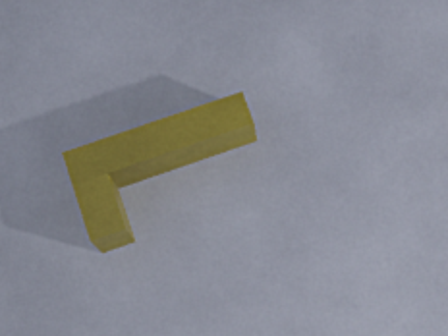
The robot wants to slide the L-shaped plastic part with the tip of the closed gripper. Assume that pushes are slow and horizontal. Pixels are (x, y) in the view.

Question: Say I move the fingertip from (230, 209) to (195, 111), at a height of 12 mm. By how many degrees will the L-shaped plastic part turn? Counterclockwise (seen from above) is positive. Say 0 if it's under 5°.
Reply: 32
